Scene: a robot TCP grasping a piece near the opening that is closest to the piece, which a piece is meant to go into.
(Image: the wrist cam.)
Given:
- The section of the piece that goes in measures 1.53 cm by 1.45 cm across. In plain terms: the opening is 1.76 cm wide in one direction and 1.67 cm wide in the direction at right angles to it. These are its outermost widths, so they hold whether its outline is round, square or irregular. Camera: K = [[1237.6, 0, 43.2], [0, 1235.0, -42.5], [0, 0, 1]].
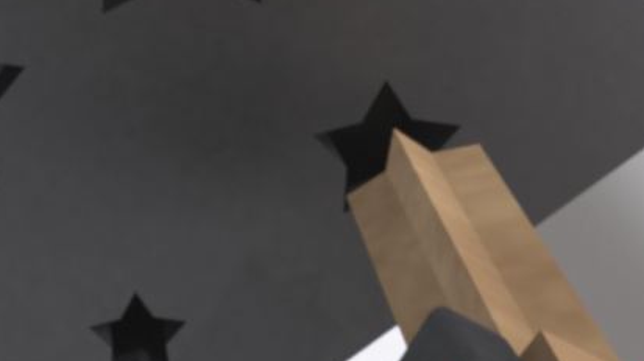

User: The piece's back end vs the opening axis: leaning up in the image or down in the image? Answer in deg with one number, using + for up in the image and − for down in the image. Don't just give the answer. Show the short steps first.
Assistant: Tip at (420, 188)
20 mm back along its center line: (473, 292)
If it were straight, that would be at (478, 274)
The difference has a component of 19.5 px down in the image
At about 9.71 px/mm, that's 19.5 / 9.71 = 2.0 mm
Its back end leans asin(2.0 / 20) = 6° that way, so its tip points up in the image
Final answer: -6
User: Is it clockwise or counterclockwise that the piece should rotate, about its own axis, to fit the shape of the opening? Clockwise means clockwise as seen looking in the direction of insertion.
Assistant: clockwise
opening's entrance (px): (387, 153)
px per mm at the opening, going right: 8.5
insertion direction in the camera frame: [0.02, -0.22, 0.97]
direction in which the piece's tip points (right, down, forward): [0.03, -0.32, 0.95]
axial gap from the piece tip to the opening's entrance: 10.8 mm
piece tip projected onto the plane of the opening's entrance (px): (395, 151)
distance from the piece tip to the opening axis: 0.9 mm
